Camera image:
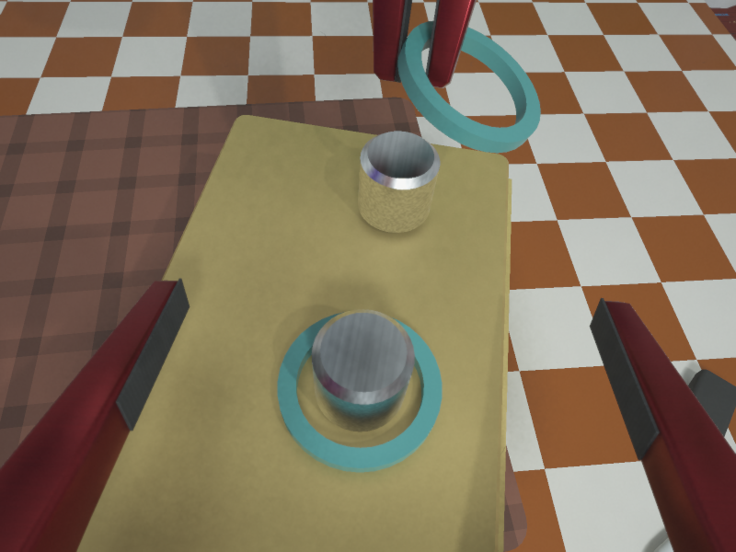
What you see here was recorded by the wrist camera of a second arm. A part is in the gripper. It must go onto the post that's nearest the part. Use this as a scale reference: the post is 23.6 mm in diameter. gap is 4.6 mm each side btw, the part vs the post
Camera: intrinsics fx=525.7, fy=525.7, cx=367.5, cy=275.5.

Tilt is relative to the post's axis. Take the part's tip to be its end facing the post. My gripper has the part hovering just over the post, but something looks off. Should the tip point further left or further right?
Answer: Further right.
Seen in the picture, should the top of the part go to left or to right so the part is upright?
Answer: left
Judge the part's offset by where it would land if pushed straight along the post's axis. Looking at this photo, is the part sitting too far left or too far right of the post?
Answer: It's sitting too far right.
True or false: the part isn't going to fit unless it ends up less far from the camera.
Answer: True
